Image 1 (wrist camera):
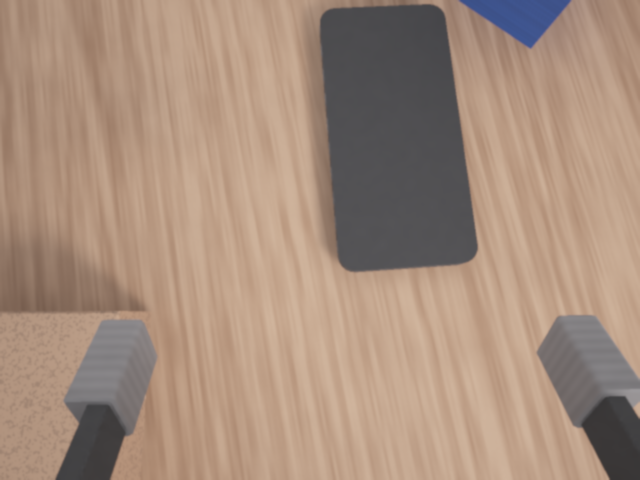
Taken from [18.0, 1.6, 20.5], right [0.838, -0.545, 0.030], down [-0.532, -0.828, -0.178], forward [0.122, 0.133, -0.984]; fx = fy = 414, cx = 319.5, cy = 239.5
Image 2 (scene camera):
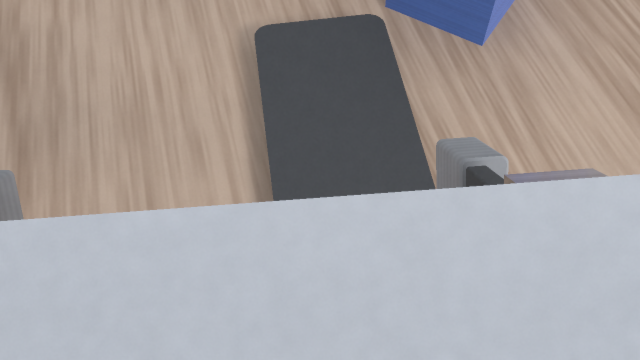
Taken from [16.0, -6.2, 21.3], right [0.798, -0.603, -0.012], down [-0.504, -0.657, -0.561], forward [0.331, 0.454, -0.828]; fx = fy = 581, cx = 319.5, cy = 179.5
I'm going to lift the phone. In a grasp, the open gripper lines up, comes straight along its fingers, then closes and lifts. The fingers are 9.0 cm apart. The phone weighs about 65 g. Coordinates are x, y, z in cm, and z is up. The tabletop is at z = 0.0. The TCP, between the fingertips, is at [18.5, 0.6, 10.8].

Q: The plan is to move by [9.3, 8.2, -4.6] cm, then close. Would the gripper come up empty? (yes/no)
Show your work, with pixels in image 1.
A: Open fingertips: [304, 16] and [532, 19]
Their height above the table: 6.2 cm
Way in: clear.
Between the pads: nothing. They close 6.4 cm to the side of it.
Answer: yes

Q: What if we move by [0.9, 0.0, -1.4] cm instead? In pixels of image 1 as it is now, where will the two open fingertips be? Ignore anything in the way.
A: [201, 316] and [540, 313]

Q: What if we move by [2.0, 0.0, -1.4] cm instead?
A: [238, 293] and [572, 291]

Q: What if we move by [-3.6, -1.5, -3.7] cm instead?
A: [116, 442] and [416, 436]

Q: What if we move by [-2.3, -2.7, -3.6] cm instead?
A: [172, 453] and [474, 447]
